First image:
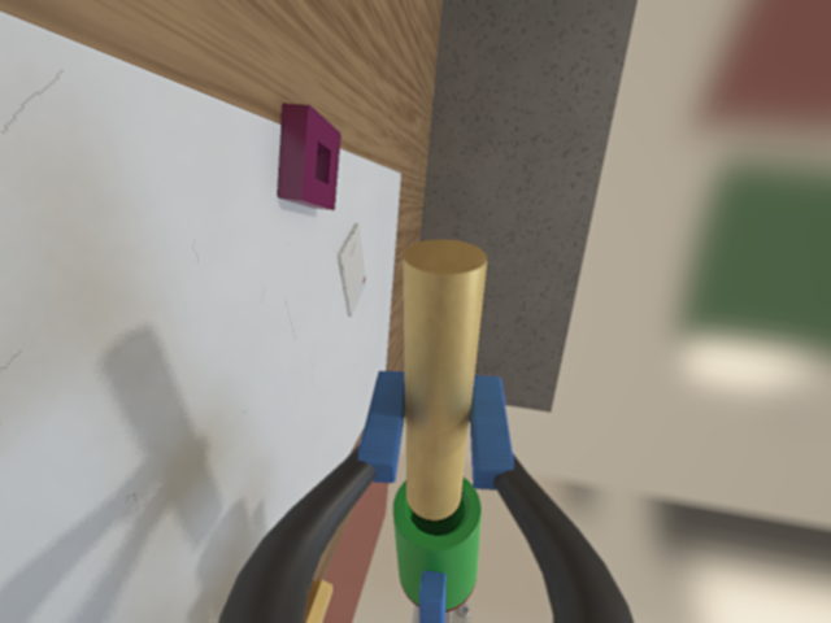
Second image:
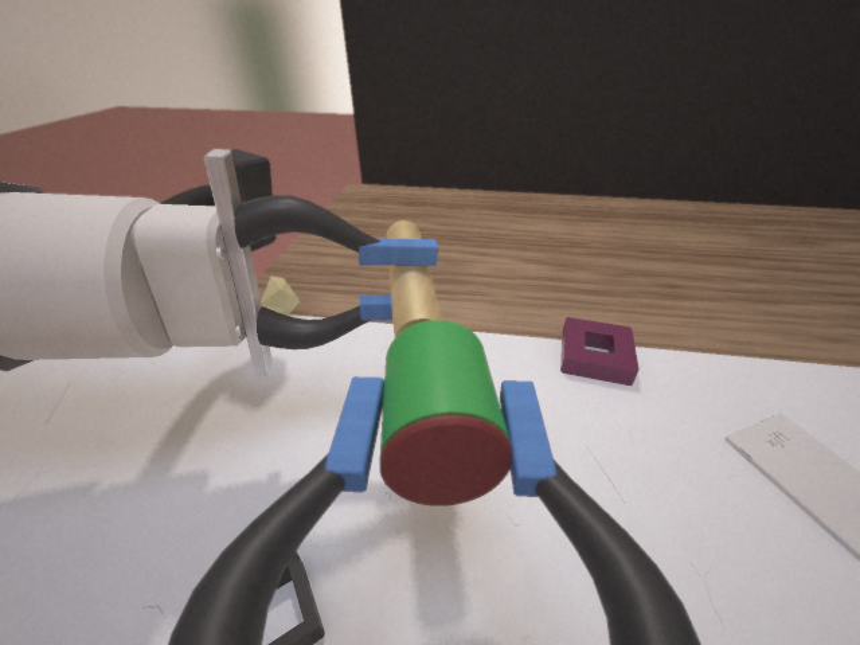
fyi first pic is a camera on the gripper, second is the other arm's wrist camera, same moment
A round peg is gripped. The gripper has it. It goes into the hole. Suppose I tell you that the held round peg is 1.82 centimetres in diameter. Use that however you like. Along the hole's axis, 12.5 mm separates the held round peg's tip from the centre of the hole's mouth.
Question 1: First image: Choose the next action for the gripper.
Tilt the round peg's rear end 2 deg left and 4 deg away from the camera, pivoting on its tip. Shift the round peg 1.1 mm right and 4.2 mm away from the camera. Then slide it straight in.
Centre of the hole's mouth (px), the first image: (436, 504)
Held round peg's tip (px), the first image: (433, 492)
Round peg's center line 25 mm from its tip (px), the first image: (435, 442)
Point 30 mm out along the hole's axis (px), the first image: (436, 444)
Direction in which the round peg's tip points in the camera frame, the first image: [-0.02, 0.85, 0.52]
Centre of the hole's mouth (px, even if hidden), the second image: (435, 360)
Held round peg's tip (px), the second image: (420, 339)
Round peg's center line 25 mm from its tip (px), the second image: (414, 300)
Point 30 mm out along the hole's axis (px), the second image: (430, 311)
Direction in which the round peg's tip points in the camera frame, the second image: [0.15, 0.57, -0.81]
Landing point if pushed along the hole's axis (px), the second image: (422, 362)
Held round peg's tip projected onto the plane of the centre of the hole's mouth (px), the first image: (434, 516)
